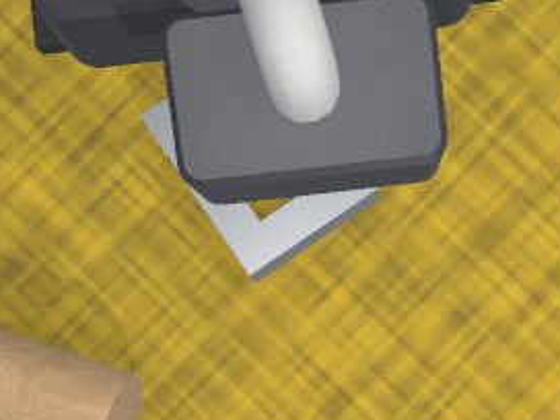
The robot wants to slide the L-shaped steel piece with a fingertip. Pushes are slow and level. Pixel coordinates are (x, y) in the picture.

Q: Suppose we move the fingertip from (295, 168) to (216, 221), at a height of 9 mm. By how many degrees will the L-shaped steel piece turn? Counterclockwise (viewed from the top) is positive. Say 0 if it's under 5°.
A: 0
